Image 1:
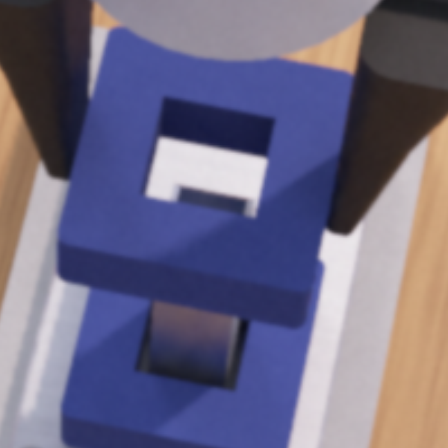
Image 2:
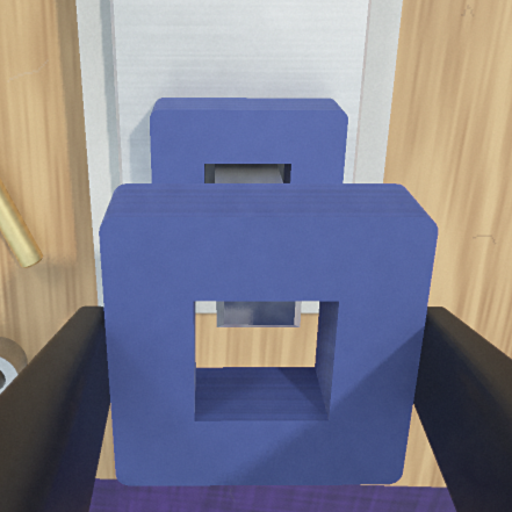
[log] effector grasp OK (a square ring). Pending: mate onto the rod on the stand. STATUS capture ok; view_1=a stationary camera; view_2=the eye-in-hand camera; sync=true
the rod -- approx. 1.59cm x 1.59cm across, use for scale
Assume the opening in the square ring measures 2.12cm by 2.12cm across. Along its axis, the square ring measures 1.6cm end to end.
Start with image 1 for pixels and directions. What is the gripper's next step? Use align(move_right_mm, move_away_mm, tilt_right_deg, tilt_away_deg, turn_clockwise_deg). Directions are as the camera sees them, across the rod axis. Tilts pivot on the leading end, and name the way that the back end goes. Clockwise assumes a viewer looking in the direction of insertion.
align(1.1, -0.6, 0, 0, 0)

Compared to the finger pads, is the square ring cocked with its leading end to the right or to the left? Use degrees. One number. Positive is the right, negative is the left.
0
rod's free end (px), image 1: (206, 223)
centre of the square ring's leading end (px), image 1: (203, 196)
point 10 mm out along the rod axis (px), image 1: (209, 198)
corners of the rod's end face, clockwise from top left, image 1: (179, 186), (247, 200), (234, 260), (165, 246)
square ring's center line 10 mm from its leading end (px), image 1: (206, 170)
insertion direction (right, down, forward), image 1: [-0.02, 0.43, 0.90]
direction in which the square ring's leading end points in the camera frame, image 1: [-0.02, 0.43, 0.90]
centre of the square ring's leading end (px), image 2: (257, 314)
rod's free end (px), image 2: (260, 293)
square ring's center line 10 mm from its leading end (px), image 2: (261, 344)
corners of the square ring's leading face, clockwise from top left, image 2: (111, 182), (410, 183), (379, 426), (126, 426)
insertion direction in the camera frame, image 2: [-0.01, -0.41, 0.91]
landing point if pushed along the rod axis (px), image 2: (253, 290)
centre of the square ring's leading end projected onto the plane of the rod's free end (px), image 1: (201, 219)
